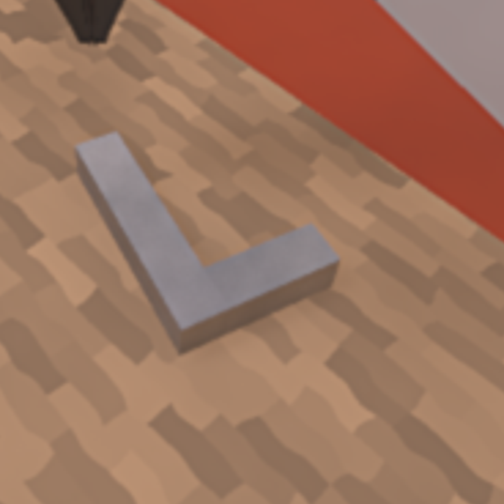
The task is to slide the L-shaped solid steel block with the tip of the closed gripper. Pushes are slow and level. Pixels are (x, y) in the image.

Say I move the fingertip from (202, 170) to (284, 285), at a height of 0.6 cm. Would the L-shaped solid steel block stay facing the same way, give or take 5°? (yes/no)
no

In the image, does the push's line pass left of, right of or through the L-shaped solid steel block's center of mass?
Right of it

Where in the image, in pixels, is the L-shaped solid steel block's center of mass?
(185, 248)

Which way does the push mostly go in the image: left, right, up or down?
down
